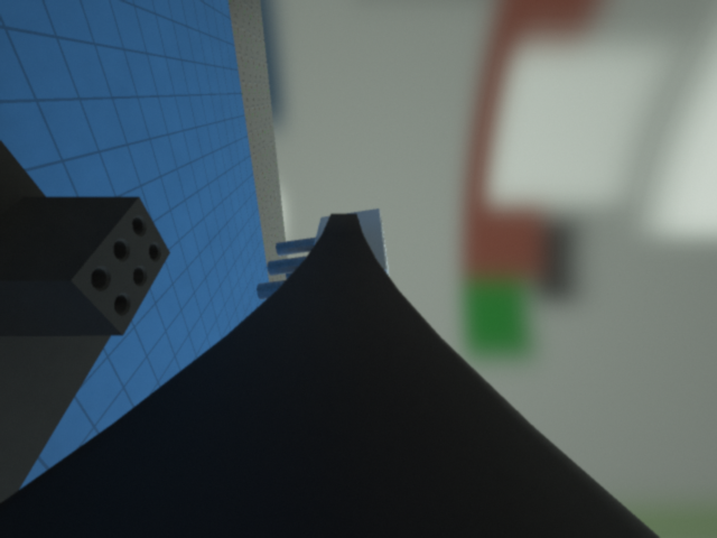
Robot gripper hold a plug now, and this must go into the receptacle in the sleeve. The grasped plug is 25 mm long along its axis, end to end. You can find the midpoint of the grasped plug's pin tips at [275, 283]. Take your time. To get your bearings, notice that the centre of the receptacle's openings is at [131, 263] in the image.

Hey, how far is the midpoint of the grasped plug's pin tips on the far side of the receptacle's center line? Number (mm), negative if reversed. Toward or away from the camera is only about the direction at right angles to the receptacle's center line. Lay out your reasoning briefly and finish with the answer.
Leading end at [275, 283], receptacle at [131, 263]
Gap along the axis ≈ 31.0 mm
Pushed straight in, it lands at [135, 283]
Its miss has a component of 3.7 px further from the camera
Scale that way ≈ 3.1 px/mm
Offset = 3.7 / 3.1 = 1.2 mm
=> 1.2
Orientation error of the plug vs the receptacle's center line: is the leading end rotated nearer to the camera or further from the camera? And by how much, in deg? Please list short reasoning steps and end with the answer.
If it were straight, the plug would be seen about 77° from end-on
It's seen about 69° from end-on
Its rear end leans 77 - 69 = 8° nearer to the camera, so its leading end points further from the camera
=> 8° further
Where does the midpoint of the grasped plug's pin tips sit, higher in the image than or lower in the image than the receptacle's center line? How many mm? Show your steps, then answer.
Leading end at [275, 283], receptacle at [131, 263]
Gap along the axis ≈ 31.0 mm
Pushed straight in, it lands at [135, 283]
Its miss has a component of 20.0 px toward the bottom of the picture
Scale that way ≈ 4.56 px/mm
Offset = 20.0 / 4.56 = 4.4 mm
=> 4.4 mm lower
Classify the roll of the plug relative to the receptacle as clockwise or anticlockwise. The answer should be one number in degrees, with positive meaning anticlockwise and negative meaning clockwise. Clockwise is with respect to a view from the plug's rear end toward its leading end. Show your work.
Across its leading end, its midline runs from [268, 264] to [282, 300]
Matched to the receptacle, that would run from [267, 267] to [283, 297]
So it's rolled about 12° clockwise
=> -12
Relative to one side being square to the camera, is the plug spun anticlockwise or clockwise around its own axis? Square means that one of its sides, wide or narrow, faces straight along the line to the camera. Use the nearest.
anticlockwise
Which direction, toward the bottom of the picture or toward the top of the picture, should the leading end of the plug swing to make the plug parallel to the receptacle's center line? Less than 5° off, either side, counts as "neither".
up
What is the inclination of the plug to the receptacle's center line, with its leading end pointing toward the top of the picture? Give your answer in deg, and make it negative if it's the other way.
-7
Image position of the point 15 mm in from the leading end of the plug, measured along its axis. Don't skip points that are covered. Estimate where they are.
[341, 274]
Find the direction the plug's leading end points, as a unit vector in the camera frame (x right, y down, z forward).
[-0.98, 0.13, 0.12]
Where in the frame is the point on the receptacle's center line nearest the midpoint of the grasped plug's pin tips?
[274, 263]
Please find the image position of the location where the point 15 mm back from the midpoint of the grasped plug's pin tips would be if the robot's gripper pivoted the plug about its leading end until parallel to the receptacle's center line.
[343, 282]
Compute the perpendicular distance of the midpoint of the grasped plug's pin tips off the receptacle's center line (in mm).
4.5
